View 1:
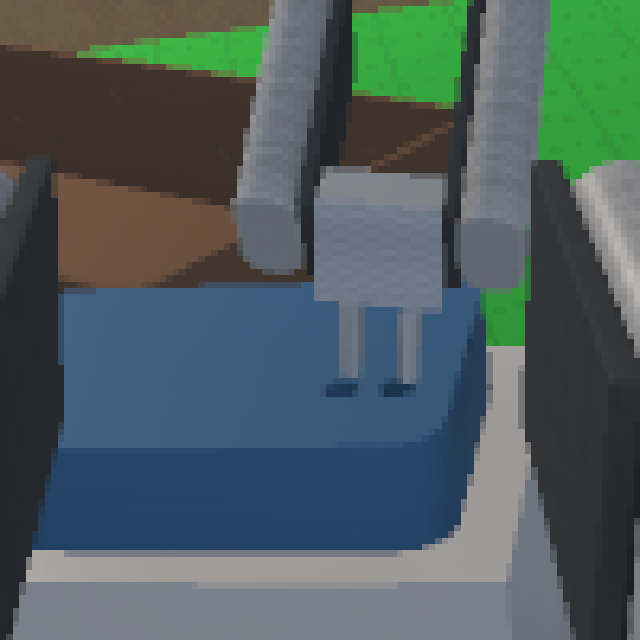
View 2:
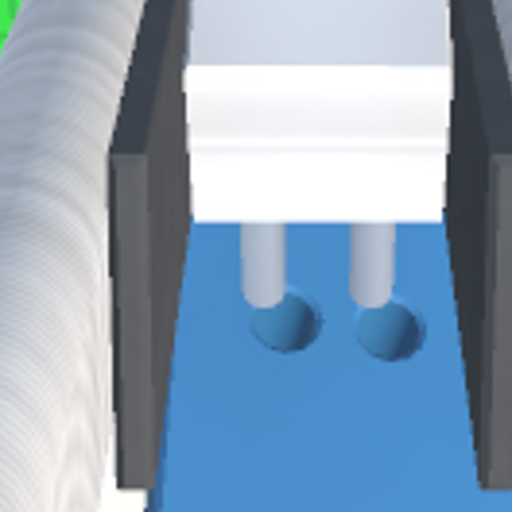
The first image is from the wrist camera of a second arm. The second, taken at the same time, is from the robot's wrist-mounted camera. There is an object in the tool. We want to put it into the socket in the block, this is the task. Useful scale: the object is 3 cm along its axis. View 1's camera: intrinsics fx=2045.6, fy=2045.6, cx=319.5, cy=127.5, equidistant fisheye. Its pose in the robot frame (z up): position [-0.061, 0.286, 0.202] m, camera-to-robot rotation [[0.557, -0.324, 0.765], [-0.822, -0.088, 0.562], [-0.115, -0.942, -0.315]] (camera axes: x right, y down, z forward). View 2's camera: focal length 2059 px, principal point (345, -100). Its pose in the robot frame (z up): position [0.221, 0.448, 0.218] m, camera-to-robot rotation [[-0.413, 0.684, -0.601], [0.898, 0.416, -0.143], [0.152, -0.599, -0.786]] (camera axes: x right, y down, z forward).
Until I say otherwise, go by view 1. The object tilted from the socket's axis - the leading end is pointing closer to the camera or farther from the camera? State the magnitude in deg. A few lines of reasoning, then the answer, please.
If it were straight, the object would be seen about 65° from end-on
It's seen about 54° from end-on
Its top leans 65 - 54 = 11° closer to the camera, so its leading end points farther from the camera
So: farther, 11 degrees
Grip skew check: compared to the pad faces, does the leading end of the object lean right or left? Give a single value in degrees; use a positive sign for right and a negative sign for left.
0
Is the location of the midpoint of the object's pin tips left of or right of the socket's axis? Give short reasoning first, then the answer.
Leading end at (380, 373), socket at (369, 387)
Gap along the axis ≈ 2.7 mm
Pushed straight in, it lands at (382, 391)
Its miss has a component of 11.9 px right
Scale that way ≈ 7.12 px/mm
Offset = 11.9 / 7.12 = 1.7 mm
So: right
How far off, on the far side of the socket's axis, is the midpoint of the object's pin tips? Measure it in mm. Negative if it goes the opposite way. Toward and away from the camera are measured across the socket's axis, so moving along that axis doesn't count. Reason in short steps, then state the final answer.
View 1: leading end at (380, 373), socket at (369, 387)
View 2: leading end at (317, 290), socket at (337, 322)
Let g be the gap along the axis, d the offset away from view 1's camera, and s the offset to the right in view 1
s ≈ 1.7 mm
In view 1 it looks 1.8 mm out along the axis: 0.9 g + 0.43 d = 1.8
In view 2 it looks 1.7 mm out along the axis: 0.45 g - 0.79 d - 0.42 s = 1.7
Solving: g = 2.7 mm, d = -1.5 mm
So: -1.5
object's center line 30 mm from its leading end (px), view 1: (382, 188)
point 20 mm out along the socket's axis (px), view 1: (354, 257)
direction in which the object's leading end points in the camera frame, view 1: [0.00, 0.88, 0.48]
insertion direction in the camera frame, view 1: [0.12, 0.94, 0.32]
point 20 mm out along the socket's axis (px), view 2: (381, 194)
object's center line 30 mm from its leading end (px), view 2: (318, 18)
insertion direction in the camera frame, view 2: [-0.15, 0.60, 0.79]
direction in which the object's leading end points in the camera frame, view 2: [-0.01, 0.72, 0.69]
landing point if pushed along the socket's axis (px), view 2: (312, 306)
